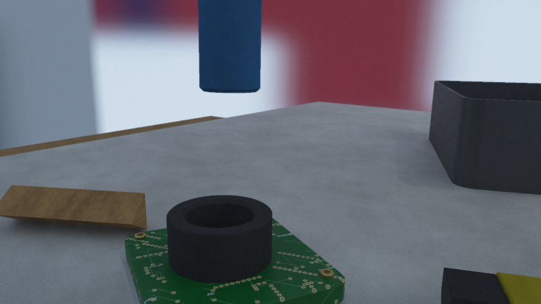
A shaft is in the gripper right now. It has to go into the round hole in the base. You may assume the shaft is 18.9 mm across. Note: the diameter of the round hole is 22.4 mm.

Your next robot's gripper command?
Shift the shaft 4 mm left and 3 mm closer to the camera. Then push it straight in.
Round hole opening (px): [220, 212]
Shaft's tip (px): [230, 91]
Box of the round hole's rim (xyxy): [185, 200, 254, 226]
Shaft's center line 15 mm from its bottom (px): [230, 41]
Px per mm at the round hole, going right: 3.1
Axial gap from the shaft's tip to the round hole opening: 39 mm
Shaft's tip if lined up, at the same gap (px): [218, 92]
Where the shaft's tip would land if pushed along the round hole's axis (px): [231, 207]
